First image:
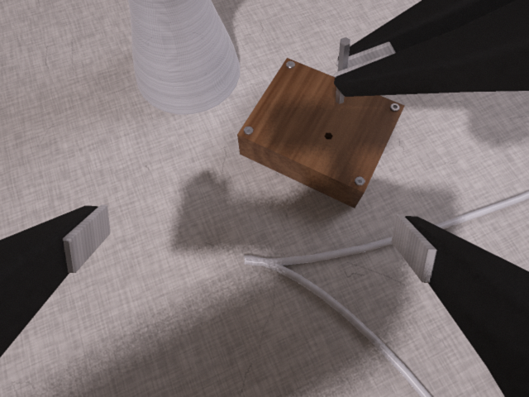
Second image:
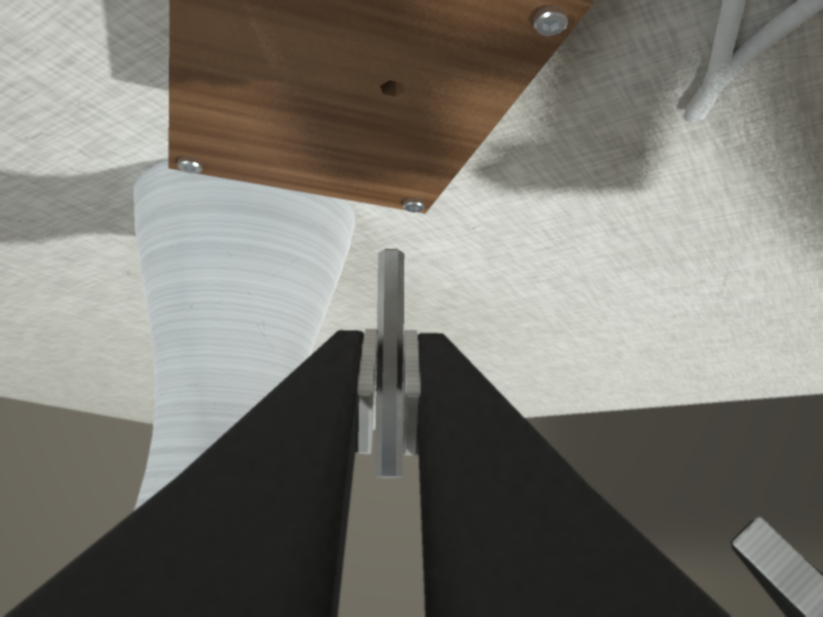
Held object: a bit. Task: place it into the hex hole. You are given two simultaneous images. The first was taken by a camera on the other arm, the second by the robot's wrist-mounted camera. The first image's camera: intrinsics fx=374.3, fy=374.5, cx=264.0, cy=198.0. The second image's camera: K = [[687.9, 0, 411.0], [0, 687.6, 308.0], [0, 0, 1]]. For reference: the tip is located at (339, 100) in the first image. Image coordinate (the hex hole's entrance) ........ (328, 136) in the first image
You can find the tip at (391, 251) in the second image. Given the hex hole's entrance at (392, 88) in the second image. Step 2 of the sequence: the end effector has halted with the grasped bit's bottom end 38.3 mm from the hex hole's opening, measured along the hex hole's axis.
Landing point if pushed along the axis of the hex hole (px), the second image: (397, 87)

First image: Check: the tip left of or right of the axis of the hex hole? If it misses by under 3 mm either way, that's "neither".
neither

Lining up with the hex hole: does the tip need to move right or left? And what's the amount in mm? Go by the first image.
Left, 0.5 mm

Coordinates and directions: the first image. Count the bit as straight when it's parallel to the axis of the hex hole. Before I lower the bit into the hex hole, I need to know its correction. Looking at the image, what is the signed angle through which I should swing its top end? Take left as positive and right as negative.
-7°

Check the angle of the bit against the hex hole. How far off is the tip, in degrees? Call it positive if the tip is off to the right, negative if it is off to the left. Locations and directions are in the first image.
+7°

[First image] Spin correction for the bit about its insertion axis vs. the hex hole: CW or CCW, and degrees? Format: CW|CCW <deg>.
CW 17

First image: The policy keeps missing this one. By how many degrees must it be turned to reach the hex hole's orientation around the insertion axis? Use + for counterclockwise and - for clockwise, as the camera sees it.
-17°
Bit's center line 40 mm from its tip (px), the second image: (388, 459)
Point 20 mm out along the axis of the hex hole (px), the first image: (333, 118)

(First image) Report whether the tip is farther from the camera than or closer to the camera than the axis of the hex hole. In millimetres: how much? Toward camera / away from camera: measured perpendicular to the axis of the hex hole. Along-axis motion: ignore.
Closer, 0.9 mm

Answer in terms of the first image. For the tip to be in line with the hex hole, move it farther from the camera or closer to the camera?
Farther
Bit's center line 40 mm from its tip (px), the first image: (344, 46)
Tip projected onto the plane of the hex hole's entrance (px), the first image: (329, 137)
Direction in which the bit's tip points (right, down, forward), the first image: [0.13, 0.38, 0.92]
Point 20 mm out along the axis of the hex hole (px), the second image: (389, 170)
